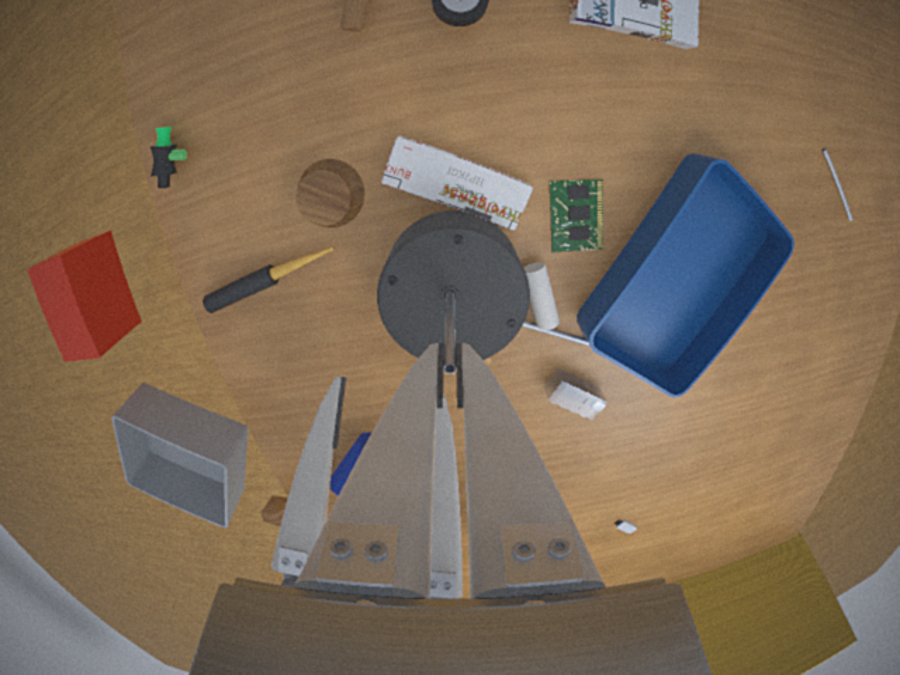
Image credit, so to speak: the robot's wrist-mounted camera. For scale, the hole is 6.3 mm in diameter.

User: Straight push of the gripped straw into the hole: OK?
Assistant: Yes. It's lined up and straight, so push it straight in.
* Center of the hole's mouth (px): [449, 295]
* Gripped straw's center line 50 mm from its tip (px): [449, 336]
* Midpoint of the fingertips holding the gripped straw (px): [450, 347]
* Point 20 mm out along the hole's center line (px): [449, 309]
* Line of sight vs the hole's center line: 22.9 degrees
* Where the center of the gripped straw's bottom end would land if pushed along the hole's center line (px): [449, 295]
